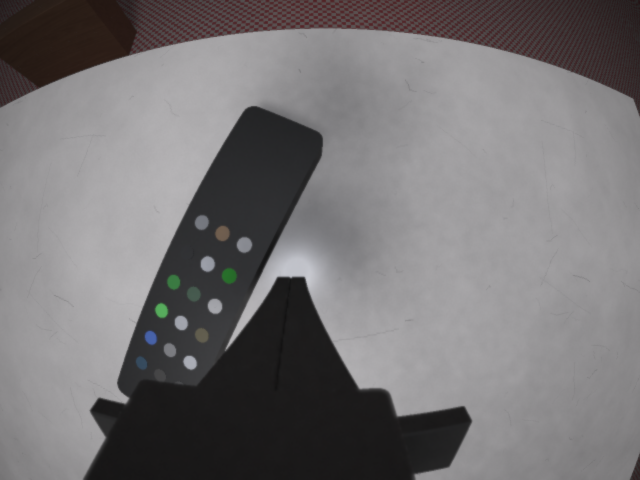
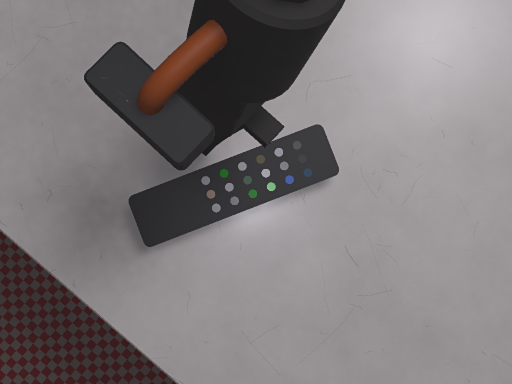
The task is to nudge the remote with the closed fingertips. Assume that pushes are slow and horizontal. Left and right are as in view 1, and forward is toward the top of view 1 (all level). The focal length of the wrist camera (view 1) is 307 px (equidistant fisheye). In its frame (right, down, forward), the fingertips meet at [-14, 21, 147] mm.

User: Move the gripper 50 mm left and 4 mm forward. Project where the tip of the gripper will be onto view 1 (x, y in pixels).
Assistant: [194, 272]

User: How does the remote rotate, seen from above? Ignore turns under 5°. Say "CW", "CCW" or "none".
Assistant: none

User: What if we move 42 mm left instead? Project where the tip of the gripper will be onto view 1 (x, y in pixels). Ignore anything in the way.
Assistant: [207, 281]
